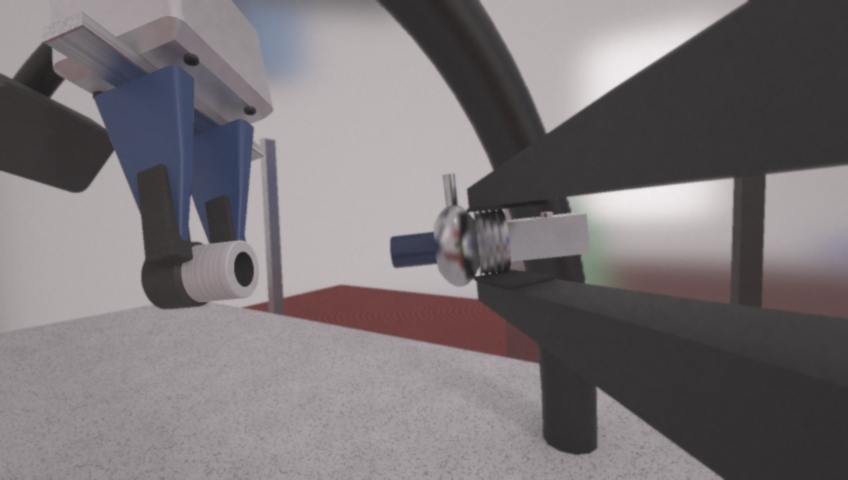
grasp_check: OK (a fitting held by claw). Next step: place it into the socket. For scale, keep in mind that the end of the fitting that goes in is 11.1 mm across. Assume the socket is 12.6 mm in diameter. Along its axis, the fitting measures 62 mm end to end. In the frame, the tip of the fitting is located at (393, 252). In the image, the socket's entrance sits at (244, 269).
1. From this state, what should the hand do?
It's lined up and straight, so guide it straight in.
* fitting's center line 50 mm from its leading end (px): (543, 236)
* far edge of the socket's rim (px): (253, 268)
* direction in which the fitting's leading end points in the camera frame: [-0.99, 0.11, 0.09]
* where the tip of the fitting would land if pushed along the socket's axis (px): (244, 267)
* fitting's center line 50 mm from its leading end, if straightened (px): (543, 236)
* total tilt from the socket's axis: 0°
